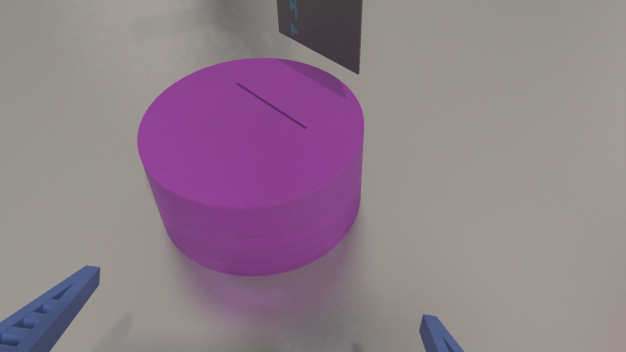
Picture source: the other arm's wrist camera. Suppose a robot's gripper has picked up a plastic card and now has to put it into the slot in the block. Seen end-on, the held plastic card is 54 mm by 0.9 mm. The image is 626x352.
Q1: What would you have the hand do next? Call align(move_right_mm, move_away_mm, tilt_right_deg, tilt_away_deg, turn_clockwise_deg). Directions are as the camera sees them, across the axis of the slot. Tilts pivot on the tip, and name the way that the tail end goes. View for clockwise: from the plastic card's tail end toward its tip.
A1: align(-25.6, -1.5, 0, 0, 0)
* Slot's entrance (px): (269, 103)
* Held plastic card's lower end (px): (317, 52)
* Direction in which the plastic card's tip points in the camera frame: [0.03, 0.70, 0.72]
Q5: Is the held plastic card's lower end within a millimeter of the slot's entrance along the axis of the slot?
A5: No
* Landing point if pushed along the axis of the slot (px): (318, 98)
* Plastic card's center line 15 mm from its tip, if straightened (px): (316, 24)
